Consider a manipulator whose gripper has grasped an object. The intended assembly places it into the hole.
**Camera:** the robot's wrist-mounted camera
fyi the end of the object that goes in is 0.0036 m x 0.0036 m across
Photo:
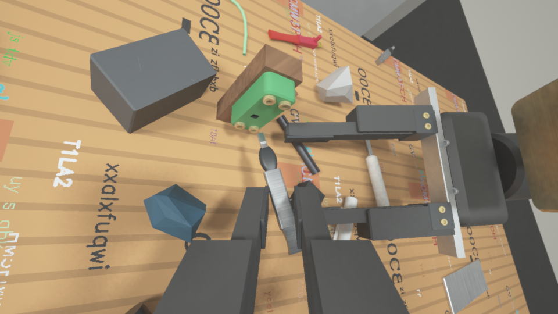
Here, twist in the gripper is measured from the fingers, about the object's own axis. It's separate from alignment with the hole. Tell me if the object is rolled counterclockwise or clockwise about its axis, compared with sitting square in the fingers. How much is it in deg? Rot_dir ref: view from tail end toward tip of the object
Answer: Unclear from this view: probably between 15.0° clockwise and 58.0° counterclockwise. I'd look again from closer, or from another side.

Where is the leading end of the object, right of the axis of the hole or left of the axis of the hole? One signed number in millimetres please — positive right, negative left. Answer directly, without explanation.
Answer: 3

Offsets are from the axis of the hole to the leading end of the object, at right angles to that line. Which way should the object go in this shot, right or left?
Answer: It should go left.

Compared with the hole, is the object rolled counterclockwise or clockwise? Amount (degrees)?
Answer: Unclear from this view: probably between 17.0° counterclockwise and 90.0° counterclockwise. A closer look or another angle would help.

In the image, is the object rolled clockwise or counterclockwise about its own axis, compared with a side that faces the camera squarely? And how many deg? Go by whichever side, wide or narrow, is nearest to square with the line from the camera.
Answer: Can't tell exactly from this view: somewhere between 33.0° clockwise and 40.0° counterclockwise. A closer look or another angle would help.

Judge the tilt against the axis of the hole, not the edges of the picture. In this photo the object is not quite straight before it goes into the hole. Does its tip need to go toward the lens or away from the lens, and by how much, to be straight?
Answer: Toward the lens, 3.6°

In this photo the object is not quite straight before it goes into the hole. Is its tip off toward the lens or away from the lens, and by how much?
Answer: Away from the lens, 3.6°

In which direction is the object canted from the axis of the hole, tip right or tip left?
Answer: left

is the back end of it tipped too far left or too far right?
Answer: right

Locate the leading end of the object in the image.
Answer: [260, 134]

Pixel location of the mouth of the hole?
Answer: [254, 116]

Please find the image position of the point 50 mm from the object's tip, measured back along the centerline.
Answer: [286, 219]

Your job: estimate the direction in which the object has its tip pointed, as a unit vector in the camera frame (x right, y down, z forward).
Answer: [-0.29, -0.89, 0.35]

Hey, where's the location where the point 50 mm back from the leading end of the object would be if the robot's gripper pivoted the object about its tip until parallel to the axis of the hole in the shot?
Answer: [258, 224]

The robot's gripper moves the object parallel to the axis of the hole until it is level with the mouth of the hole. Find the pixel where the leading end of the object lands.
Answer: [260, 117]
